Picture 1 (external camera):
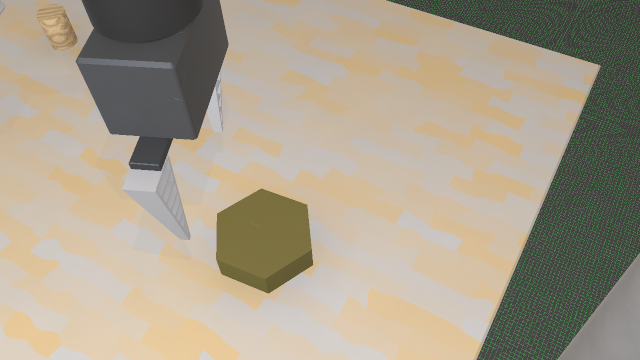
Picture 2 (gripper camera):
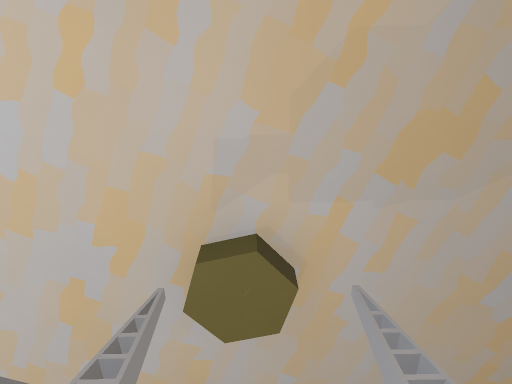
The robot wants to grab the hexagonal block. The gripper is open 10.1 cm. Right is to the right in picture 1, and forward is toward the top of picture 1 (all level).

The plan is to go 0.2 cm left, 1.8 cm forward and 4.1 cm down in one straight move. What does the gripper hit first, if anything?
Nothing
